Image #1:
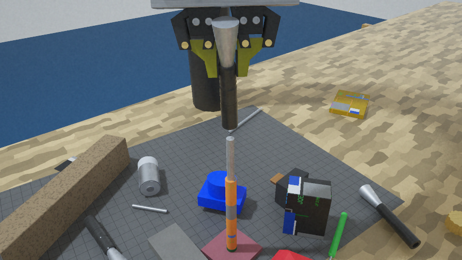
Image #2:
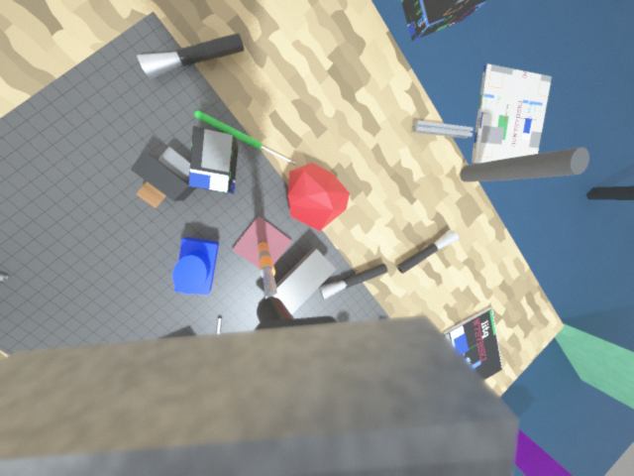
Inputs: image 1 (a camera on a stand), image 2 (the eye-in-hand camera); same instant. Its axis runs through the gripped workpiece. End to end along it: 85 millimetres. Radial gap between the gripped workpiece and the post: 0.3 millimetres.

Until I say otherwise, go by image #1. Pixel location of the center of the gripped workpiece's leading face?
(229, 124)
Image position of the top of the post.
(230, 138)
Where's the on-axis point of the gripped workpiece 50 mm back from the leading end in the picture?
(227, 70)
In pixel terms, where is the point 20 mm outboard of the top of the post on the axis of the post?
(229, 116)
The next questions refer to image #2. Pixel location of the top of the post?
(272, 298)
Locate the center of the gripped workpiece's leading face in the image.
(270, 309)
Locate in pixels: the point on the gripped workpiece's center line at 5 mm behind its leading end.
(273, 314)
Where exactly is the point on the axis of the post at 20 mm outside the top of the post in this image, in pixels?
(275, 317)
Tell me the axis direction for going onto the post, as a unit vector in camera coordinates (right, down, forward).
[-0.24, -0.18, 0.95]
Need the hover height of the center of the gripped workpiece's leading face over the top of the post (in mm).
12 mm
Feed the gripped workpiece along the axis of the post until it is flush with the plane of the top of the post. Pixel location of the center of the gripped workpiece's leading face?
(268, 298)
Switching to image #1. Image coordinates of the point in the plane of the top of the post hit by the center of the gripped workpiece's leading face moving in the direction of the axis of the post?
(230, 137)
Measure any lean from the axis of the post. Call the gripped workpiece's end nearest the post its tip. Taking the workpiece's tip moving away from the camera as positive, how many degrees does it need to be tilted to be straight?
-10°
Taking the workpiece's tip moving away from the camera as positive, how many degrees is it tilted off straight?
10°
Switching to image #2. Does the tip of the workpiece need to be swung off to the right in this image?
Yes.
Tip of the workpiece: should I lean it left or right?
Right.
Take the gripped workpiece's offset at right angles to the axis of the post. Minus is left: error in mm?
-2 mm
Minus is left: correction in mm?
2 mm
